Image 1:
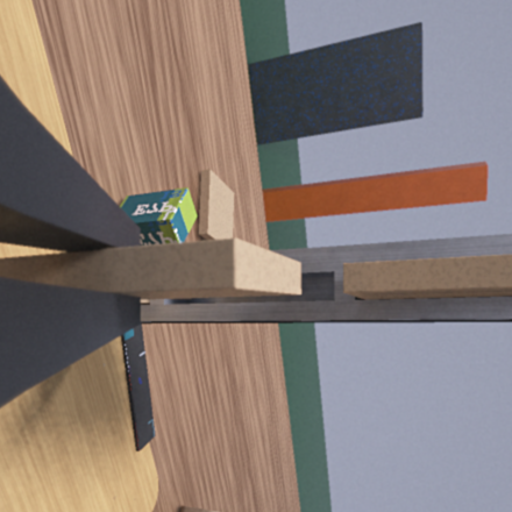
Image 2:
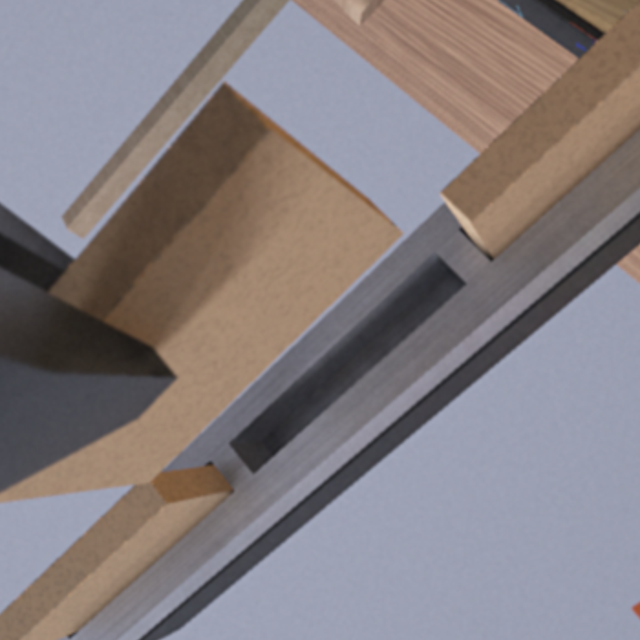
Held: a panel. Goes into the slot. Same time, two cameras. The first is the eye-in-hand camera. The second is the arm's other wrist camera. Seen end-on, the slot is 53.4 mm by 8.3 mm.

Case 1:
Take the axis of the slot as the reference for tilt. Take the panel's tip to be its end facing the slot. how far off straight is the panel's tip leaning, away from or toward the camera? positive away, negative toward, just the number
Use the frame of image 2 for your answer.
-2°
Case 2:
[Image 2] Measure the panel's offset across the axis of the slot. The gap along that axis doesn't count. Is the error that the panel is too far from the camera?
Yes
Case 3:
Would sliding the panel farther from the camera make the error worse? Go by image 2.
Yes
